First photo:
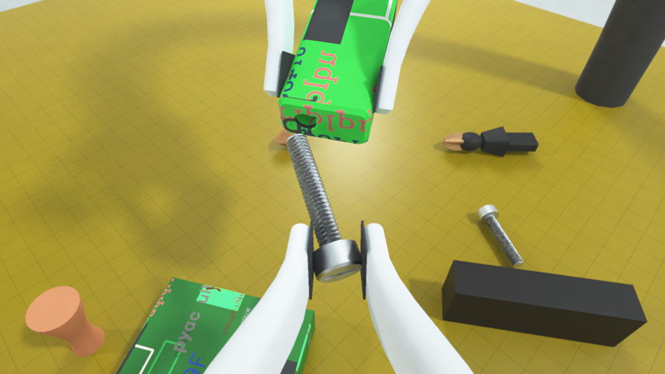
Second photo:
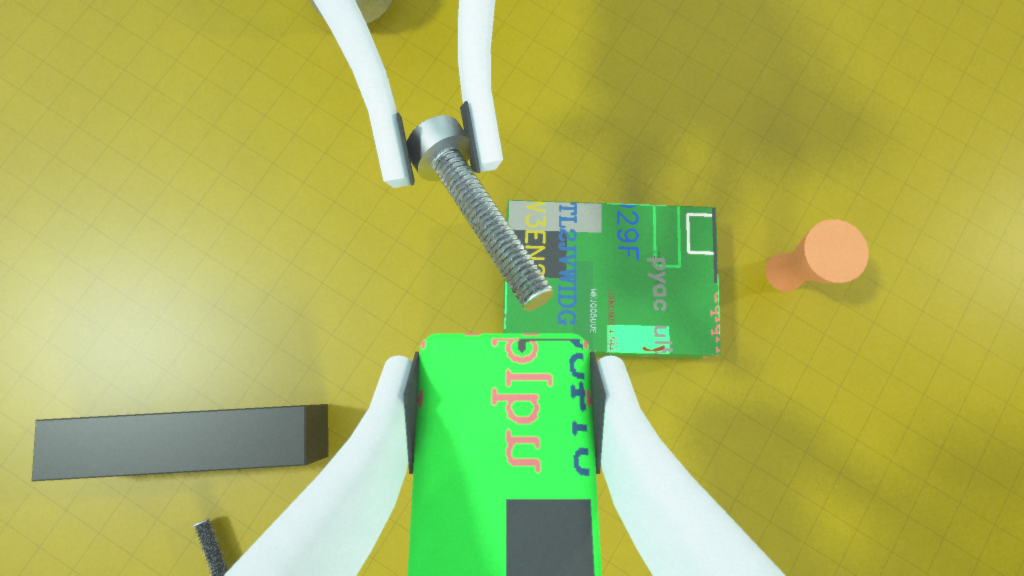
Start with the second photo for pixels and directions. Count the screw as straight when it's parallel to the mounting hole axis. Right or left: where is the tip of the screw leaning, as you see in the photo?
right
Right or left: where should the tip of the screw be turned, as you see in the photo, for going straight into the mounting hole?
left
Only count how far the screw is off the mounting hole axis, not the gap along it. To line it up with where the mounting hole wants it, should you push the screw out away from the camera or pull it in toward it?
Push out
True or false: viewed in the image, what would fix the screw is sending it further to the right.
False
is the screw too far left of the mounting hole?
no
